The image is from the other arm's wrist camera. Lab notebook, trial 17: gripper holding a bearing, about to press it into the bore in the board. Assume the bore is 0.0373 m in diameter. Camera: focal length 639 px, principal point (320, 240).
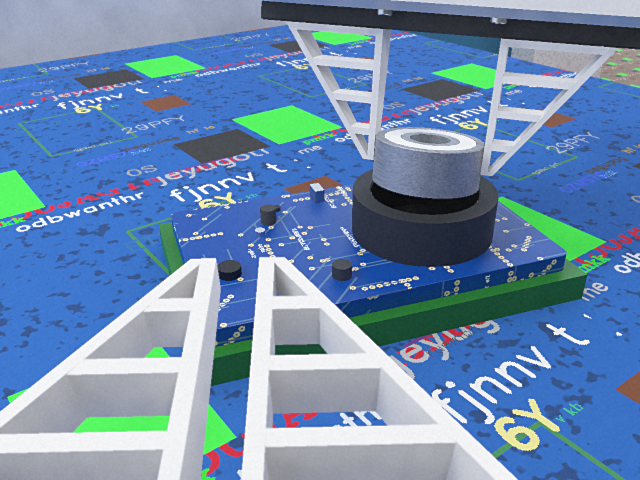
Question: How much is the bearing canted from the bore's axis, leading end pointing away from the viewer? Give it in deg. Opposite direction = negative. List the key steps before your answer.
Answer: Leading end at (424, 181)
10 mm back along its center line: (428, 153)
If it were straight, that would be at (427, 154)
The difference has a component of 1.6 px away from the viewer
At about 1.1 px/mm, that's 1.6 / 1.1 = 1.5 mm
Its top leans asin(1.5 / 10) = 9° that way, so its leading end points toward the viewer
Answer: -9
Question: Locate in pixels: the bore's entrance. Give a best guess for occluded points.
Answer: (424, 189)
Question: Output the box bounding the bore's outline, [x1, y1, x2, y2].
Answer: [371, 168, 478, 214]
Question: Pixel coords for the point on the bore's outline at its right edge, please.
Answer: (479, 193)
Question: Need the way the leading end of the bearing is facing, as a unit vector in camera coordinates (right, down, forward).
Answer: [-0.06, 0.93, 0.37]
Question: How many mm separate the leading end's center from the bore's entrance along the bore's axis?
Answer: 3.0 mm
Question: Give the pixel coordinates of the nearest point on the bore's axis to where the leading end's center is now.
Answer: (425, 181)
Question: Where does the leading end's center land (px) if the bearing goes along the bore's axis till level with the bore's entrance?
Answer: (424, 189)
